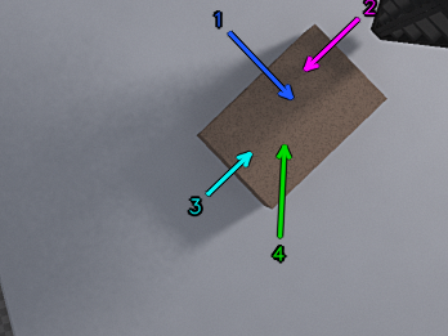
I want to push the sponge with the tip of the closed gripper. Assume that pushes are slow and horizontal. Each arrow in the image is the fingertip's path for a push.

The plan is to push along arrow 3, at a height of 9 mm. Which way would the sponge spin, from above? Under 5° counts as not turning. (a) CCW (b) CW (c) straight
c
